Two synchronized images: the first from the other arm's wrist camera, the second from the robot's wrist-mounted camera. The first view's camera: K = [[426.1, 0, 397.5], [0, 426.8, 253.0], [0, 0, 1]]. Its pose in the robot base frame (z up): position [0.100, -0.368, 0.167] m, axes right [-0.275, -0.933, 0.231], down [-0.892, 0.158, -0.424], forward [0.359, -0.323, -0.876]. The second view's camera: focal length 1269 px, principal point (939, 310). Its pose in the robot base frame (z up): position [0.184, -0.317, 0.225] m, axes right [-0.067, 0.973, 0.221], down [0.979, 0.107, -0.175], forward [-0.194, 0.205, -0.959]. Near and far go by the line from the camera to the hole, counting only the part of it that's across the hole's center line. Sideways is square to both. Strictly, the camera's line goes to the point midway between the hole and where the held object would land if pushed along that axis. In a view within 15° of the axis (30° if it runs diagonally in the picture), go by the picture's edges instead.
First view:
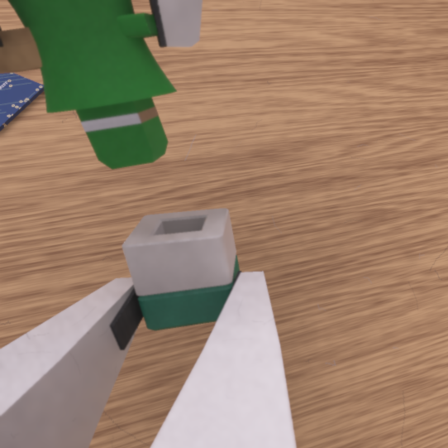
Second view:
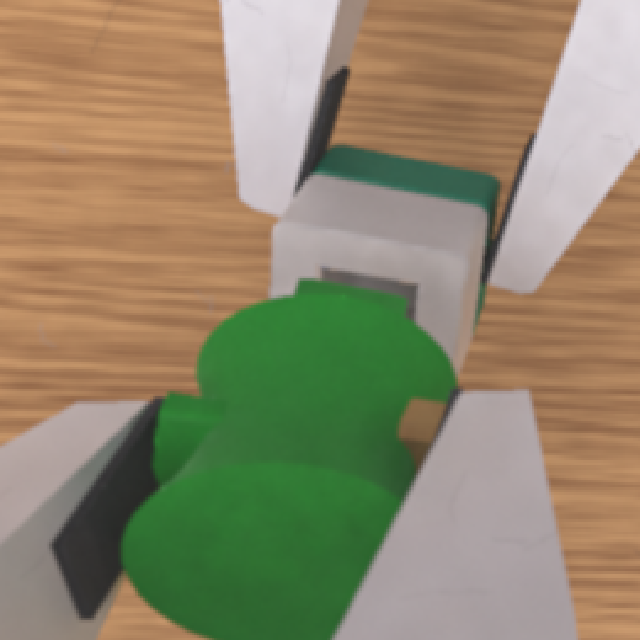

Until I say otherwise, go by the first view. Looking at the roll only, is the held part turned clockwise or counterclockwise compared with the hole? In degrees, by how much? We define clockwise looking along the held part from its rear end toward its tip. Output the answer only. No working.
Clockwise, 6 deg

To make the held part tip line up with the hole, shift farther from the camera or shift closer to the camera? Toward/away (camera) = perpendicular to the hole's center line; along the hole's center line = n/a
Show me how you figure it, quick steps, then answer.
The first view: tip at (139, 161), hole at (180, 224)
The second view: tip at (348, 317), hole at (365, 316)
Let g be the gap along the axis, d the offset away from the first view's camera, and s the offset to the right in the first view
s ≈ -4.9 mm
In the first view it looks 14.2 mm out along the axis: 0.95 g + 0.32 d + 0.01 s = 14.2
In the second view it looks -1.5 mm across the axis (right is positive): 0.51 d - 0.86 s = -1.5
Solving: g = 18.8 mm, d = -11.2 mm
Answer: Farther

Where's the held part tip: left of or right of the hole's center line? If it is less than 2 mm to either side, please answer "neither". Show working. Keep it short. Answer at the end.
Tip at (139, 161), hole at (180, 224)
Gap along the axis ≈ 18.7 mm
Pushed straight in, it lands at (161, 243)
Its miss has a component of 22.8 px left
Scale that way ≈ 4.69 px/mm
Offset = 22.8 / 4.69 = 4.9 mm
Answer: Left

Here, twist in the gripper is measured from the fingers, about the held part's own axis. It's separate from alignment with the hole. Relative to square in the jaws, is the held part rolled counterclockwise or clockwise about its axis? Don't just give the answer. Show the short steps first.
Across its tip, its midline runs from (120, 164) to (159, 158)
Square in the fingers, that would run from (118, 166) to (160, 156)
So it's rolled about 20° clockwise
Answer: Clockwise

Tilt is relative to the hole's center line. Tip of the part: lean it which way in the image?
Left

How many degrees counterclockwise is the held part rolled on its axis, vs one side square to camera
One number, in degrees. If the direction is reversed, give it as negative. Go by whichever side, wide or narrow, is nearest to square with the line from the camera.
-23
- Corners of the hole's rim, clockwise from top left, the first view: (161, 219), (205, 215), (200, 229), (151, 234)
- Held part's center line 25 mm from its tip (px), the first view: (84, 26)
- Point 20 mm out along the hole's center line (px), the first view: (161, 144)
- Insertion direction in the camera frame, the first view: [0.01, 0.91, 0.42]
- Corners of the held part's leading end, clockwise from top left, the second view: (313, 278), (396, 294), (381, 355), (300, 341)
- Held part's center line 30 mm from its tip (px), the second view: (300, 507)
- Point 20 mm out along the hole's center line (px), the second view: (317, 413)
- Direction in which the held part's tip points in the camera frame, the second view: [-0.24, -0.53, 0.81]
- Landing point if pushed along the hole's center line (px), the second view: (392, 234)
